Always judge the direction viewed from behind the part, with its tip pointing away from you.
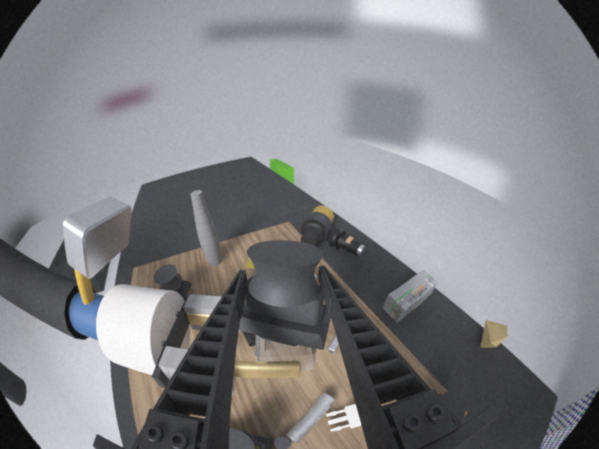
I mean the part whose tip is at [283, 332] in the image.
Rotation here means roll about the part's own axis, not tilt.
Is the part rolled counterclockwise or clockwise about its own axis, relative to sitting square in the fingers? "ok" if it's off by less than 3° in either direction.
Clockwise
